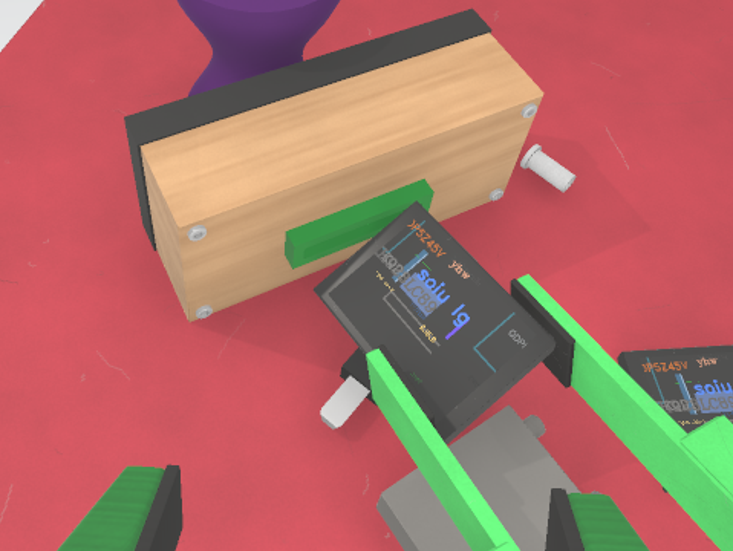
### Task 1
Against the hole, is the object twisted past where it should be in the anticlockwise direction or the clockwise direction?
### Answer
anticlockwise
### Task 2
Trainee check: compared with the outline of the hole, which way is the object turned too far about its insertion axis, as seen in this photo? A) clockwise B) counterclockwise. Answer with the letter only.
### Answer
B
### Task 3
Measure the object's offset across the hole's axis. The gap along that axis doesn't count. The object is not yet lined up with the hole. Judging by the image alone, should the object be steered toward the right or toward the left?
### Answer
Toward the right
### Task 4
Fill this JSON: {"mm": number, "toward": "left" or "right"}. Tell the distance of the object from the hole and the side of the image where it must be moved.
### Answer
{"mm": 2, "toward": "right"}
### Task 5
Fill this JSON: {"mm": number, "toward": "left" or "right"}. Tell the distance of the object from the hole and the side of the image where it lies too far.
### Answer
{"mm": 2, "toward": "left"}
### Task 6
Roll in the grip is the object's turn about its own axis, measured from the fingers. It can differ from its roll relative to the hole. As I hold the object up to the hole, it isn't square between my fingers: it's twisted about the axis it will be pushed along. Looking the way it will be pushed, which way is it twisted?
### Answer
Counterclockwise
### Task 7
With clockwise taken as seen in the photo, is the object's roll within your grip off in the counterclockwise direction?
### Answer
Yes
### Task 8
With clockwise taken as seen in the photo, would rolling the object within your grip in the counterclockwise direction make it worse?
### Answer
Yes
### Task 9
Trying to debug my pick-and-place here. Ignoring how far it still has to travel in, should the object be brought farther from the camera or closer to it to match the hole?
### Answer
Farther
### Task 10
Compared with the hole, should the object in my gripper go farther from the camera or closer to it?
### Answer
It should go farther from the camera.
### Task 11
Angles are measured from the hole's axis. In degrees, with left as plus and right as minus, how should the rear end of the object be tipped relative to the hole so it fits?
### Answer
+9°
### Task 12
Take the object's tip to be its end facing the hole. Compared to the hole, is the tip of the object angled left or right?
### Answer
Left.
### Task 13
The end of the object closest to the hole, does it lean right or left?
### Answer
It leans left.
